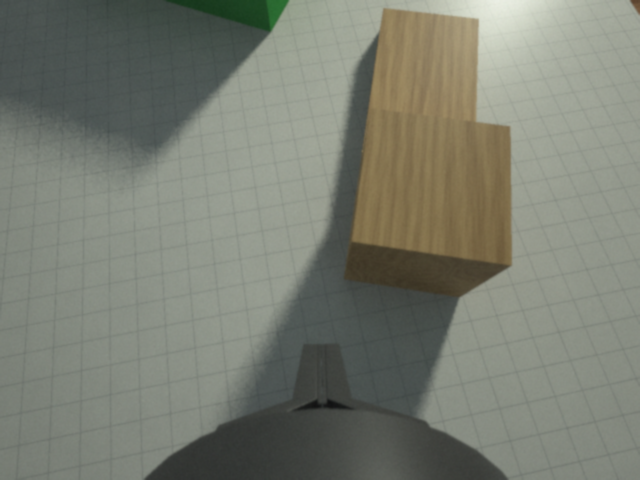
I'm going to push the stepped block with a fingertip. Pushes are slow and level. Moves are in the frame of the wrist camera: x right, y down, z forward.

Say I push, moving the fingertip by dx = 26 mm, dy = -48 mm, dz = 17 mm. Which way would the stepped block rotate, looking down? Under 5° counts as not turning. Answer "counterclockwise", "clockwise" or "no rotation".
no rotation

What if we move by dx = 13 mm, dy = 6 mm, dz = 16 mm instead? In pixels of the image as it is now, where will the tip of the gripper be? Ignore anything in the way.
[357, 369]

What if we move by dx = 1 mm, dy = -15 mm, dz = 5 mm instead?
[324, 316]

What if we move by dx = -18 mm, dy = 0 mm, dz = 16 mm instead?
[269, 352]

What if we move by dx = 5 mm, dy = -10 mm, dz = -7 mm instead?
[339, 339]

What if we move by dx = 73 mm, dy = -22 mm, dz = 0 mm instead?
[553, 297]

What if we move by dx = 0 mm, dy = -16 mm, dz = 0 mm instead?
[323, 315]
